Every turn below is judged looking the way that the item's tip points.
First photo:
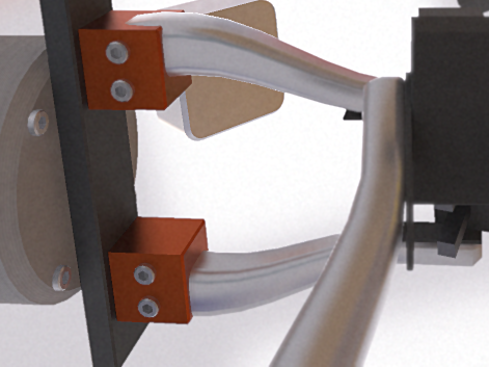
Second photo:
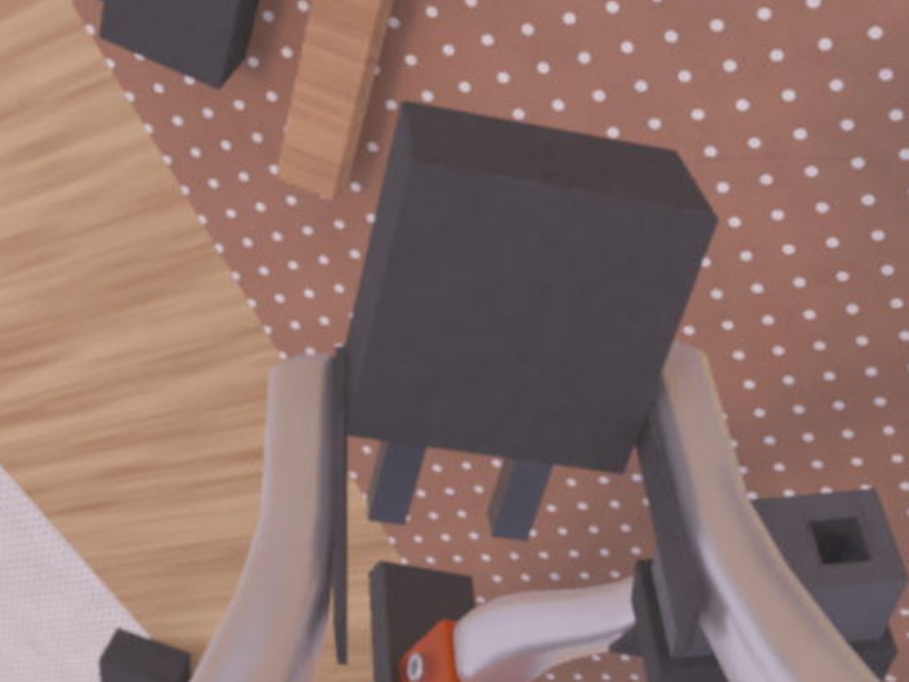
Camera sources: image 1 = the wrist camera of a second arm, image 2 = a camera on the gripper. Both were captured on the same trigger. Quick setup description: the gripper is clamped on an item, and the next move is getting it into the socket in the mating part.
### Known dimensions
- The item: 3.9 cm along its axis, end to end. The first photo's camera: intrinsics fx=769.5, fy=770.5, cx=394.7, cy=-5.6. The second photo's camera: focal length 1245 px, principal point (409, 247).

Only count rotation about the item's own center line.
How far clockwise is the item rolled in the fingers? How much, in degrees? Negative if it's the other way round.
-2

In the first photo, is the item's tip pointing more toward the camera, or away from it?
toward
